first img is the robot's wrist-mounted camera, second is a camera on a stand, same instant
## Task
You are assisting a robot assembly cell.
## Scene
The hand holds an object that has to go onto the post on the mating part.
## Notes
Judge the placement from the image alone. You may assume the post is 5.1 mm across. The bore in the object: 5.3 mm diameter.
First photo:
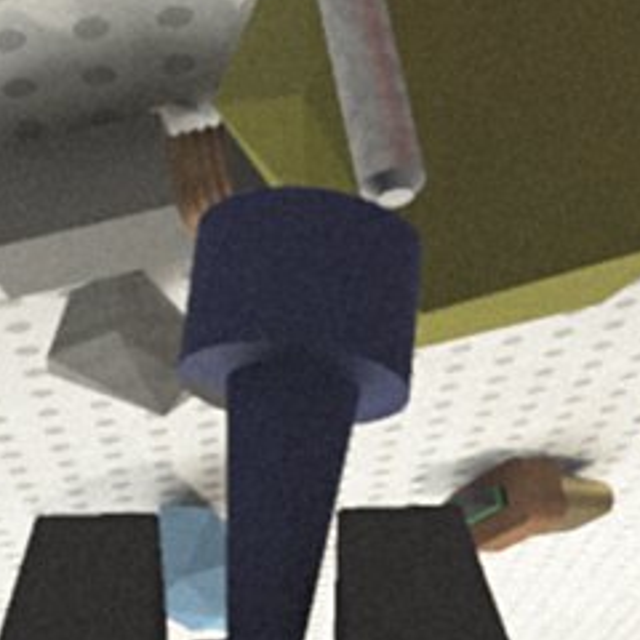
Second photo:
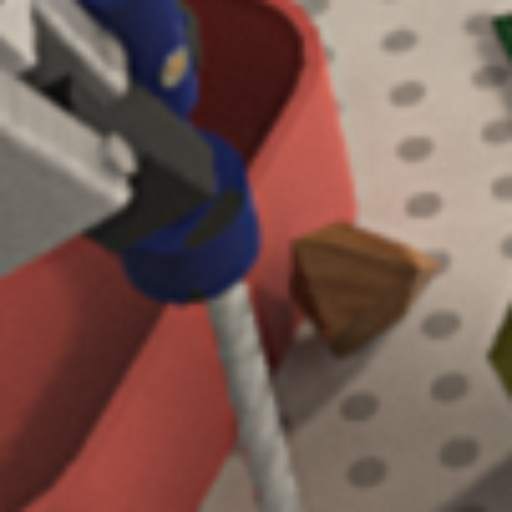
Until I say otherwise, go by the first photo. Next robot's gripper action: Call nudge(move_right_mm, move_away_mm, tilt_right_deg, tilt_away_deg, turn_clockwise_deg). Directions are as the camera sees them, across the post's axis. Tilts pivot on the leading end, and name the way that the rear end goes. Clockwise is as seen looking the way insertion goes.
nudge(6.9, 2.7, 16, 1, 0)
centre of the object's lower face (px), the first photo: (309, 238)
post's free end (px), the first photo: (395, 198)
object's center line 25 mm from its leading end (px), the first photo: (273, 566)
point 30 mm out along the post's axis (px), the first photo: (480, 578)
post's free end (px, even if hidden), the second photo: (206, 220)
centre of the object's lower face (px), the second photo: (190, 244)
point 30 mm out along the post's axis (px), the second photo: (157, 27)
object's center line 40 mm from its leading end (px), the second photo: (136, 51)
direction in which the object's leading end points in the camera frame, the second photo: [0.04, 0.68, 0.73]
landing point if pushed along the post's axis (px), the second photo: (195, 264)
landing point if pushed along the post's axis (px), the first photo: (302, 201)
